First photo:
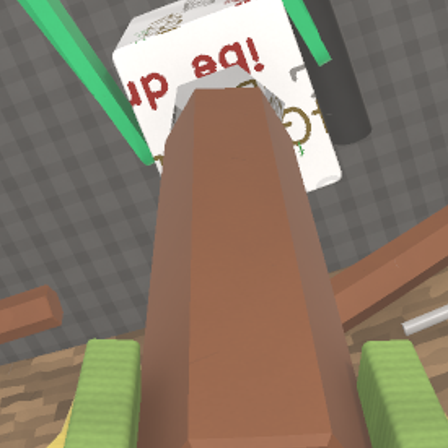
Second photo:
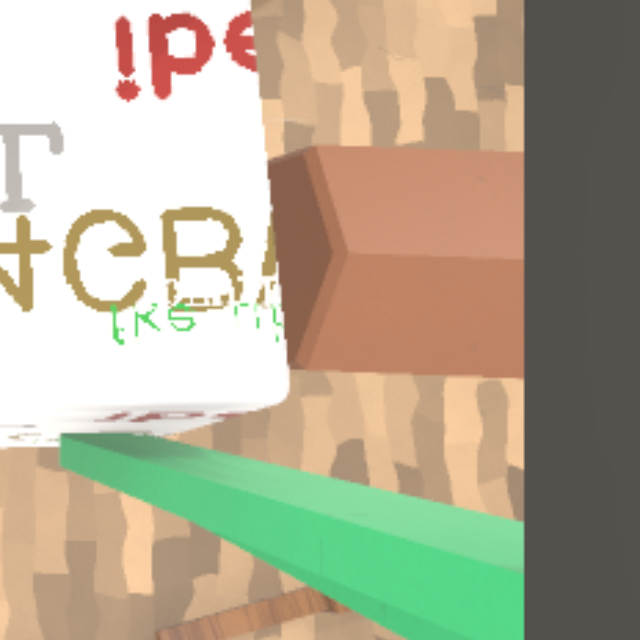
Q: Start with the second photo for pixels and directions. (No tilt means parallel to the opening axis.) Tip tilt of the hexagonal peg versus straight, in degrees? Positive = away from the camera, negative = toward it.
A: -4°

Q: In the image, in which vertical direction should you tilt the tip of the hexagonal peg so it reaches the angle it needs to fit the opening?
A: Down

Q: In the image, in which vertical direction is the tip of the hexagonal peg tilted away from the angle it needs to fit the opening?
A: Up

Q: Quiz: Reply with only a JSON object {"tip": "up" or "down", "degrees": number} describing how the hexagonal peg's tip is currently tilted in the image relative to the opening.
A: {"tip": "up", "degrees": 4}
